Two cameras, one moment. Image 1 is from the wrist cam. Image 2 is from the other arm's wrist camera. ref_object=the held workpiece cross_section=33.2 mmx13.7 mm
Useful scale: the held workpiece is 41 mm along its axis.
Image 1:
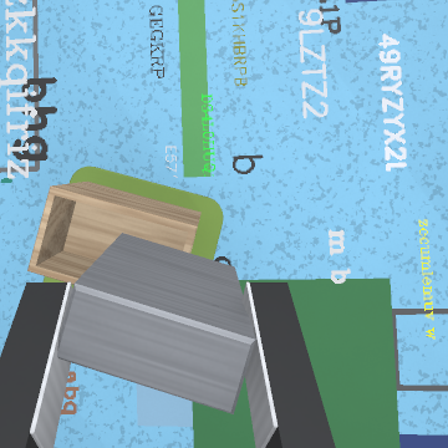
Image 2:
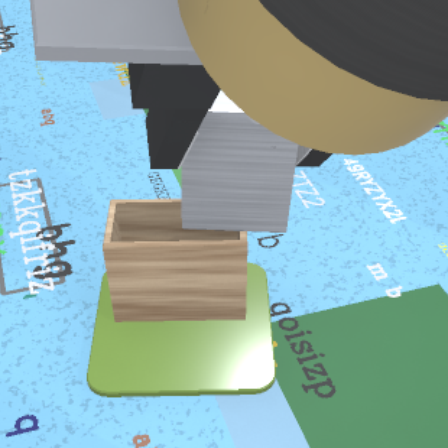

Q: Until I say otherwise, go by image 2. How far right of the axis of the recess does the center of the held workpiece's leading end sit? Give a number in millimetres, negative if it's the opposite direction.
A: +18.9
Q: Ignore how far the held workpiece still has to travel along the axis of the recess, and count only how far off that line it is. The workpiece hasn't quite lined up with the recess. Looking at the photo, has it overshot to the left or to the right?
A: It has overshot to the right.
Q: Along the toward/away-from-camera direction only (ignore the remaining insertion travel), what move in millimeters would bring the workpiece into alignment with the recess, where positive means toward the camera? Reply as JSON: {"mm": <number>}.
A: {"mm": -1.4}
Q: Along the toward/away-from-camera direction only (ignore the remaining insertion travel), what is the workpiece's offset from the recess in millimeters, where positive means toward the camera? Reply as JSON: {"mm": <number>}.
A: {"mm": 1.4}
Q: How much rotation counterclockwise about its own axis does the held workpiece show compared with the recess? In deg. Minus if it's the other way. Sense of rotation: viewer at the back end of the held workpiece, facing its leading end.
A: -2
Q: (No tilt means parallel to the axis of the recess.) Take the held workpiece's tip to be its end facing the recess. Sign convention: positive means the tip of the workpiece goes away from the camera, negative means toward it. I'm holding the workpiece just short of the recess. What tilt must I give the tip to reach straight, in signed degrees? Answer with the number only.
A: -2
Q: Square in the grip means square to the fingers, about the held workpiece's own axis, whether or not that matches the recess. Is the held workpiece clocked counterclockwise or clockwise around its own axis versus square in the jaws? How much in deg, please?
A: 15° clockwise
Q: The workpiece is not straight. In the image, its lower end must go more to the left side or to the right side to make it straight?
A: right
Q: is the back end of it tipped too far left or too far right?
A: right
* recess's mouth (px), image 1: (110, 249)
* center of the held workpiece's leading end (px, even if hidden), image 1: (171, 271)
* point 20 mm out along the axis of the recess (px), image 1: (87, 268)
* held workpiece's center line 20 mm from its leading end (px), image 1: (164, 301)
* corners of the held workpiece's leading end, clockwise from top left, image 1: (124, 235), (231, 267), (219, 308), (112, 276)
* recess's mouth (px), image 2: (176, 220)
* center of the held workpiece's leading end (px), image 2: (234, 219)
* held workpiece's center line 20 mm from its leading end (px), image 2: (237, 165)
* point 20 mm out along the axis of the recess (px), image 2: (172, 166)
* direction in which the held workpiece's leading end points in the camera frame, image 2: [-0.04, 0.66, 0.75]
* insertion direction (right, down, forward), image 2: [0.01, 0.68, 0.73]
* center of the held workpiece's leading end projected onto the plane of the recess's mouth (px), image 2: (234, 221)
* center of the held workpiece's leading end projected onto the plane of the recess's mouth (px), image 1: (172, 270)
